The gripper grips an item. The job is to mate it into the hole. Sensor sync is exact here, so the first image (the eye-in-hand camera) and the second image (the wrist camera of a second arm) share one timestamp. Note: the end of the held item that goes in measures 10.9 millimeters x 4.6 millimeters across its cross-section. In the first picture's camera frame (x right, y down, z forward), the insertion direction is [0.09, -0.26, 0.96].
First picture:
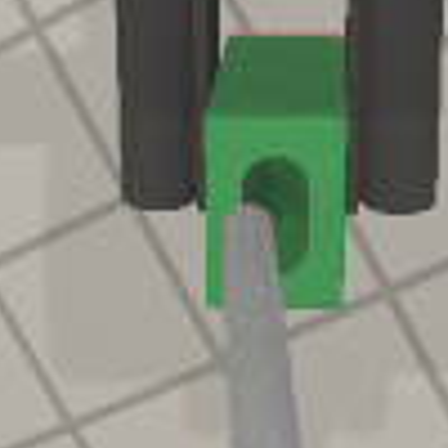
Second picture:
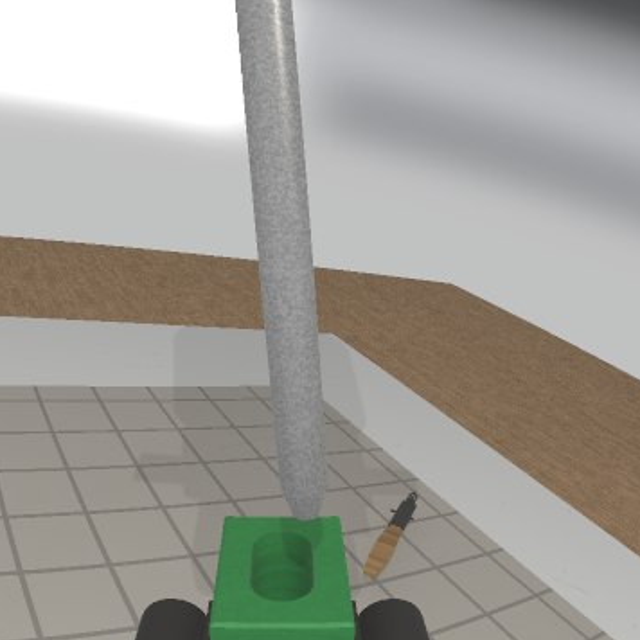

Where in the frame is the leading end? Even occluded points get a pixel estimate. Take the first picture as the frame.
(246, 244)
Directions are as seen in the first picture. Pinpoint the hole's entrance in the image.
(275, 217)
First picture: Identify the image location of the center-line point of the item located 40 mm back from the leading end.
(262, 429)
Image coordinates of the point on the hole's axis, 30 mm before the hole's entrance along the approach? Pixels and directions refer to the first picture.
(261, 336)
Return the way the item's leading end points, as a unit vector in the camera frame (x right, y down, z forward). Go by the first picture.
[0.01, -0.26, 0.97]
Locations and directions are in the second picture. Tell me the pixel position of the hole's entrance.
(282, 564)
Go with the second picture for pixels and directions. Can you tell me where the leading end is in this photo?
(305, 503)
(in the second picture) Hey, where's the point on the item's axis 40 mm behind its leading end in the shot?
(272, 96)
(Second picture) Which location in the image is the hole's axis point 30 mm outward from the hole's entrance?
(282, 292)
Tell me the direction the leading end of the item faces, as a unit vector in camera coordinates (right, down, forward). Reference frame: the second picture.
[0.08, 0.95, 0.30]
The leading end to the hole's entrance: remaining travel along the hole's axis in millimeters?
7.8 mm
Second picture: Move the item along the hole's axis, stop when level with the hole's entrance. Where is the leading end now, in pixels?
(304, 563)
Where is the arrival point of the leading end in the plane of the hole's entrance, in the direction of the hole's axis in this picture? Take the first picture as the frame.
(250, 217)
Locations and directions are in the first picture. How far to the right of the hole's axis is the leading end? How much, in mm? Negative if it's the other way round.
-2.4
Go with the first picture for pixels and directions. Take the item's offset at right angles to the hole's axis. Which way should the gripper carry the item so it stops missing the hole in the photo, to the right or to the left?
It should carry it to the right.
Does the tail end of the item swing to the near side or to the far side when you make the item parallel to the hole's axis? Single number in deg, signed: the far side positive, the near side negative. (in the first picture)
1
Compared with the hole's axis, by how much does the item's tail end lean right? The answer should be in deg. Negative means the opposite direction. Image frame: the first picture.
5
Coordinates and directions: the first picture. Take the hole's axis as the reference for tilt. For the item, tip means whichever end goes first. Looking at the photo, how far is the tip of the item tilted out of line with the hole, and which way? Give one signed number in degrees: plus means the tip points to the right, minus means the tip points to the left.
-5°
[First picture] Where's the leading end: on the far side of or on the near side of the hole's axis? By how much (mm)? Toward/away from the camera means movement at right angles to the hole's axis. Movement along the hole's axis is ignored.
far side, 0.3 mm
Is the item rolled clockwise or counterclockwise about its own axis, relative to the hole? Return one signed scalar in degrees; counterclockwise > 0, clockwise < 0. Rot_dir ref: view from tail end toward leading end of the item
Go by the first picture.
0
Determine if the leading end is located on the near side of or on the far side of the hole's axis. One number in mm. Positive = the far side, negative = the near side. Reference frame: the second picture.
0.1
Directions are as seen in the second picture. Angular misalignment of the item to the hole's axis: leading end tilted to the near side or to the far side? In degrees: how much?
0°
